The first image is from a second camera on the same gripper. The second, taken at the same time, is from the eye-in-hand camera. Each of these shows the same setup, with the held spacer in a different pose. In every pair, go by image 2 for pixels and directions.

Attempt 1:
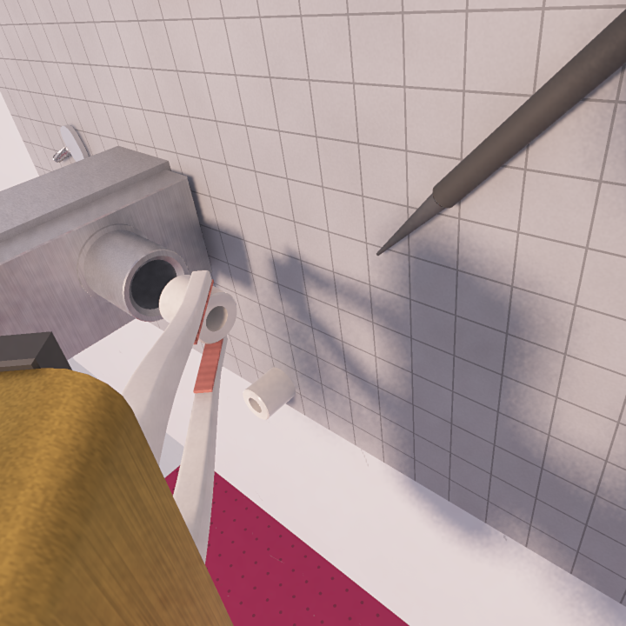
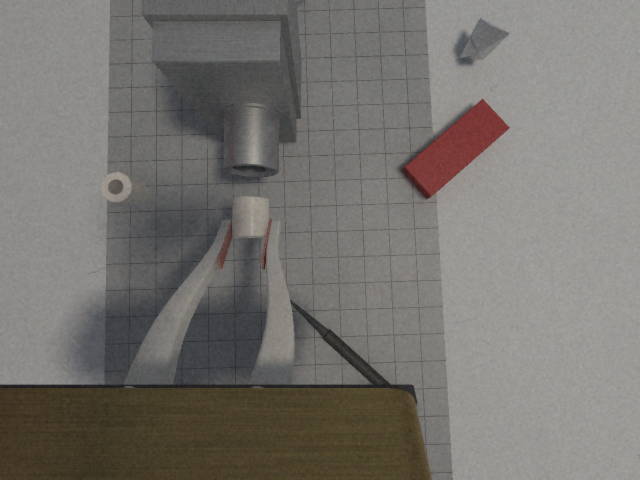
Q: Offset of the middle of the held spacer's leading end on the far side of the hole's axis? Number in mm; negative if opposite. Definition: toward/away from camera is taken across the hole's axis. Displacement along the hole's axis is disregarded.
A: 0.0

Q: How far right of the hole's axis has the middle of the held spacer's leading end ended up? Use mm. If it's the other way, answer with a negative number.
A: 0.0
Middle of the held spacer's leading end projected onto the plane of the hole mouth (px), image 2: (251, 171)
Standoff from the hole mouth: 14.1 mm

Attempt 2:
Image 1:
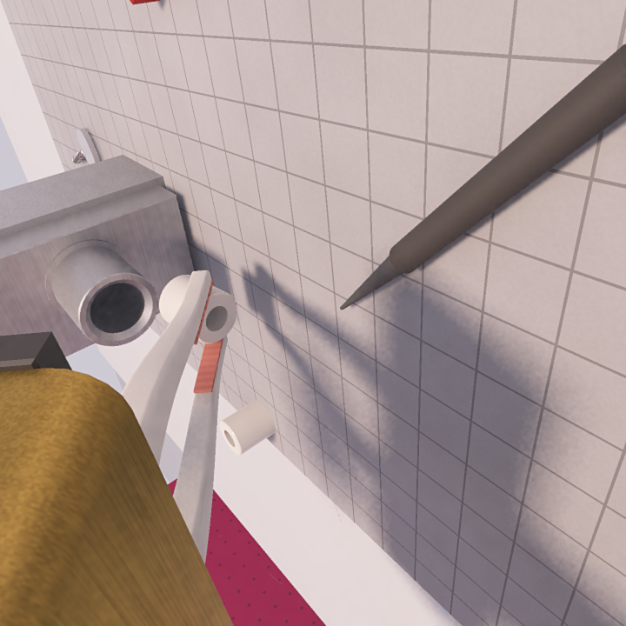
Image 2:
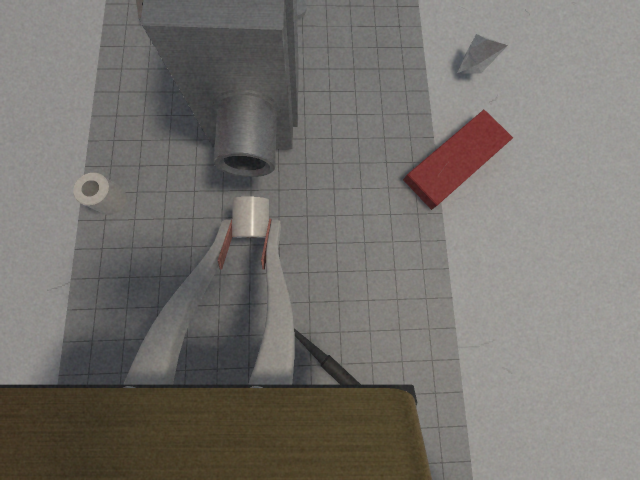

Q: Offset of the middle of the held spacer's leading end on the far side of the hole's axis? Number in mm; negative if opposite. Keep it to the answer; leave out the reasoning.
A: 17.7

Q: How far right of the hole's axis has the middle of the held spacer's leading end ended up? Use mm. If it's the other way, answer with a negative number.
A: 3.6
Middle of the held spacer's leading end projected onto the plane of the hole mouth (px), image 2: (251, 180)
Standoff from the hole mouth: 9.9 mm

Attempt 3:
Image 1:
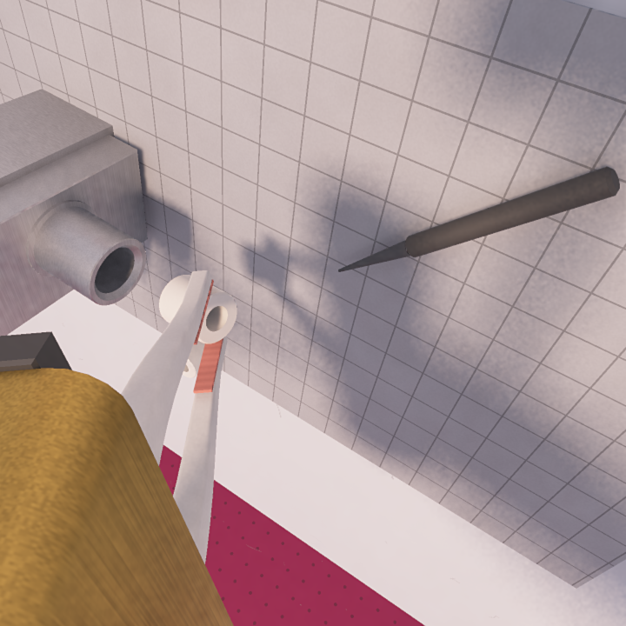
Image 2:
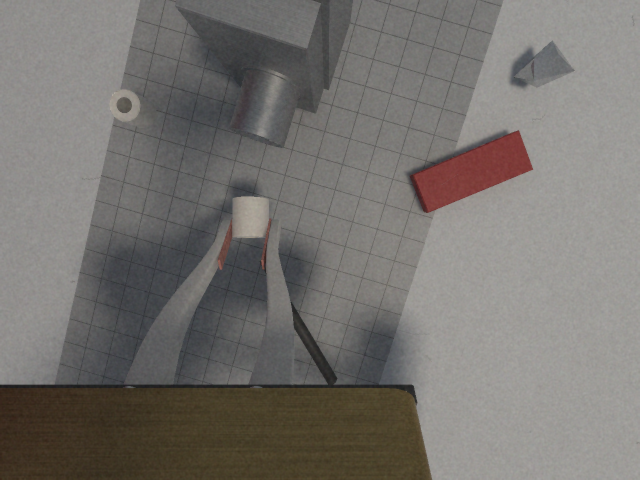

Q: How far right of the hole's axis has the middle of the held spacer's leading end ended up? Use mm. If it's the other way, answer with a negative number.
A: 5.8
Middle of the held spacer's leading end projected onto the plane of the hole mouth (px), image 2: (268, 142)
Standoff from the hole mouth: 29.2 mm

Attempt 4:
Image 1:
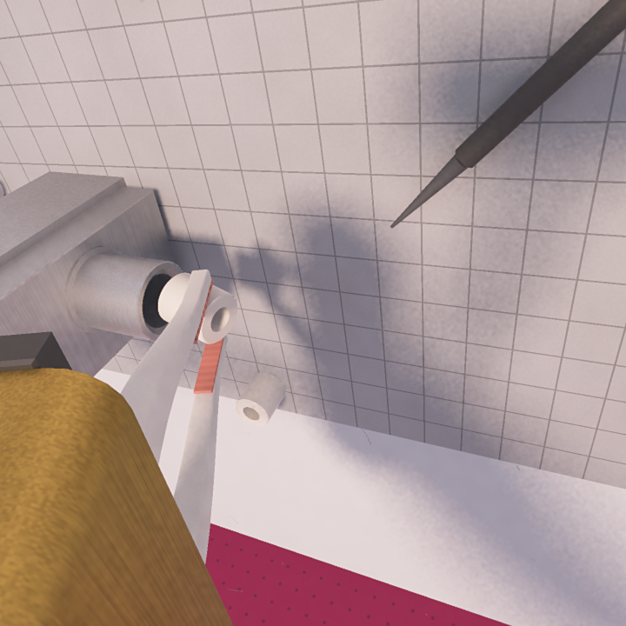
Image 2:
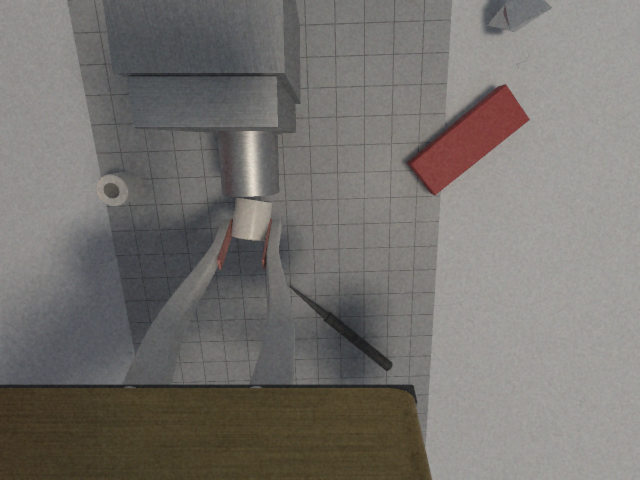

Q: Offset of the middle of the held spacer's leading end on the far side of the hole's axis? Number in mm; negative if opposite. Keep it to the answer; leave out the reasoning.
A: 2.0

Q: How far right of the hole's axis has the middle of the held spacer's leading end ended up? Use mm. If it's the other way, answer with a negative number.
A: 1.4
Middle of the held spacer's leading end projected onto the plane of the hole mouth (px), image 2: (254, 191)
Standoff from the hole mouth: 4.2 mm

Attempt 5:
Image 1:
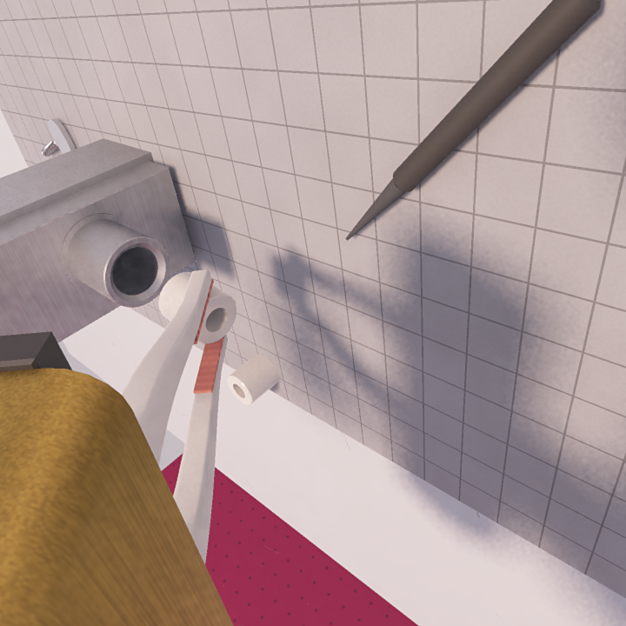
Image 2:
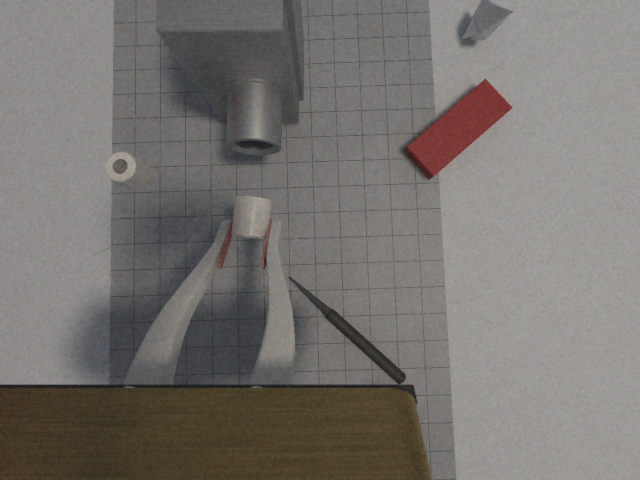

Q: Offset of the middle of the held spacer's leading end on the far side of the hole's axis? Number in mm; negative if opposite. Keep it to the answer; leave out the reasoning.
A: -0.1

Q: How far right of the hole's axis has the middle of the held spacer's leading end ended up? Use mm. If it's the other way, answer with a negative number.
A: 0.0
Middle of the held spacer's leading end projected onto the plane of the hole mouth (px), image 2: (254, 147)
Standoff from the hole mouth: 26.2 mm
